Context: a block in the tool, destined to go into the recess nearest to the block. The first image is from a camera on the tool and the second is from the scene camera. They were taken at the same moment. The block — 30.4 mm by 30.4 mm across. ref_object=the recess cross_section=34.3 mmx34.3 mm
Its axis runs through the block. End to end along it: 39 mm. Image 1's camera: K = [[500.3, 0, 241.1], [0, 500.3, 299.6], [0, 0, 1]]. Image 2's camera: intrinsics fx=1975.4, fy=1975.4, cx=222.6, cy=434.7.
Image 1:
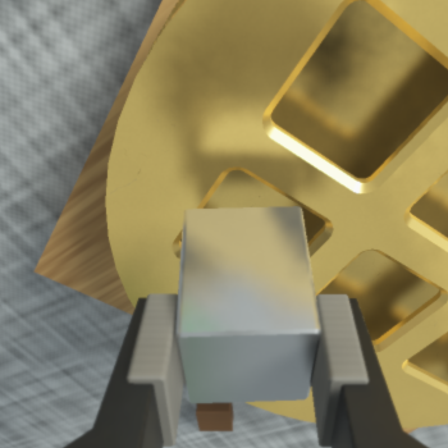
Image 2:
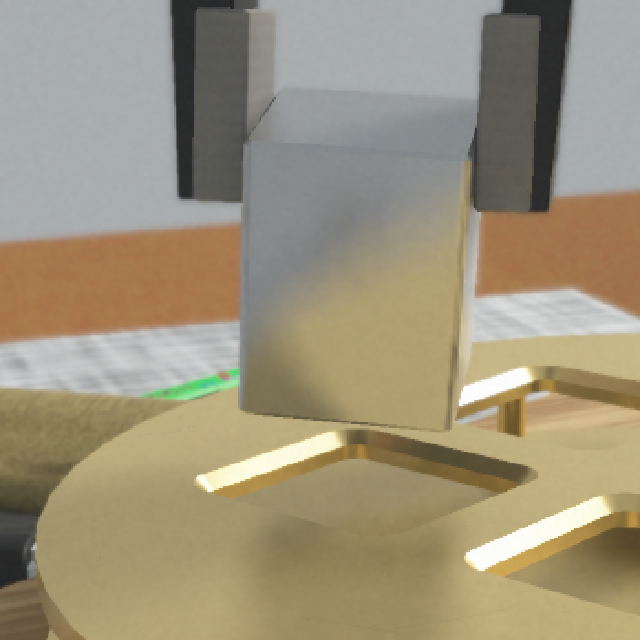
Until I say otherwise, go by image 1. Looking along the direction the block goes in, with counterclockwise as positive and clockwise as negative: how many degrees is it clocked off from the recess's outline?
33°
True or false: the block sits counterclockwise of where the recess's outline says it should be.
True.
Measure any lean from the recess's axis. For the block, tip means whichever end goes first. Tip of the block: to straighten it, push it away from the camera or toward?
Away
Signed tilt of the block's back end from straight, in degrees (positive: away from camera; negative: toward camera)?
+7°
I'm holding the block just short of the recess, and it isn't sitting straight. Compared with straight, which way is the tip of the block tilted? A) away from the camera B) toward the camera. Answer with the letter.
B
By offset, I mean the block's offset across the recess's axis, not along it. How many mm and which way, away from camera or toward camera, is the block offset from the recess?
6.2 mm toward the camera.
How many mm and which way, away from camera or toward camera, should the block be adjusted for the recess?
6.2 mm away from the camera.
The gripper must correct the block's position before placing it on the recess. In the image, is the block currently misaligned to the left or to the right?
To the left
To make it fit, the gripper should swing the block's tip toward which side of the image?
Right
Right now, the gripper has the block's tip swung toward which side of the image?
Left
